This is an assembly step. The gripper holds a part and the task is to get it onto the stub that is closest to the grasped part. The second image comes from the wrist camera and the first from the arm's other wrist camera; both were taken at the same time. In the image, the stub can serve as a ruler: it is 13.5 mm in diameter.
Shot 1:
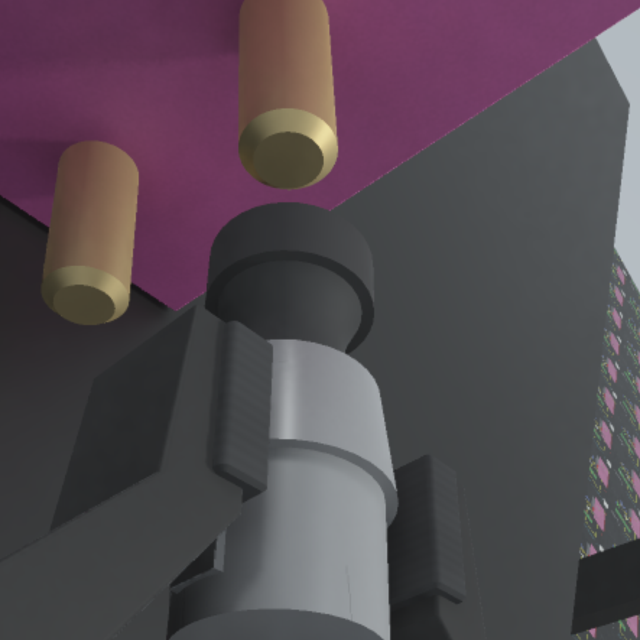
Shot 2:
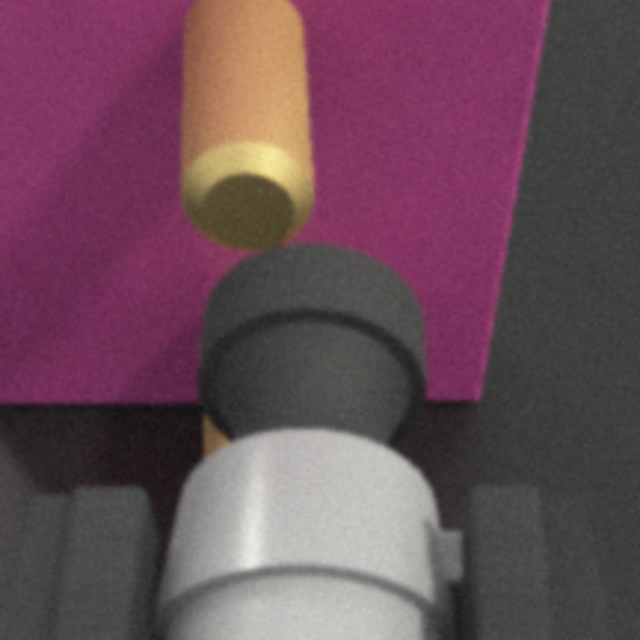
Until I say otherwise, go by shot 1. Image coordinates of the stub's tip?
(288, 161)

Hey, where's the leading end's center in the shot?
(291, 265)

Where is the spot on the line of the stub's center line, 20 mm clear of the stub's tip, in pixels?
(292, 272)

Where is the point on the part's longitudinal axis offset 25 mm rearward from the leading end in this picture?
(286, 411)

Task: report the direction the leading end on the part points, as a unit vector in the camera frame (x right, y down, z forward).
[-0.02, -0.84, 0.54]

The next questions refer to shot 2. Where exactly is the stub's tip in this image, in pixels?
(248, 212)

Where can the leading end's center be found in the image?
(314, 328)

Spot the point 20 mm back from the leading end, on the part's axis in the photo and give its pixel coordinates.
(309, 483)

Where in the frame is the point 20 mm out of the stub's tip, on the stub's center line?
(251, 354)

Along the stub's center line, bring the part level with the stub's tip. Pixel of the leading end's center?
(310, 254)

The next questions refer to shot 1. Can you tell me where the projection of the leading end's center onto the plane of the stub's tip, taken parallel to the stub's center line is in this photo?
(289, 208)

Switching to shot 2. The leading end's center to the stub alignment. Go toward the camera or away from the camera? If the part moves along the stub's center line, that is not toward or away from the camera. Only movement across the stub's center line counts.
toward

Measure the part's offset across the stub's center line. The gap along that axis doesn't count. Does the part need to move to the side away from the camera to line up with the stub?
No

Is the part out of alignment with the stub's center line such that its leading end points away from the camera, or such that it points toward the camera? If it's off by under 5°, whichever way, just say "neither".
neither

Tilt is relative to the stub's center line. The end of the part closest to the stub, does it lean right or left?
It leans right.
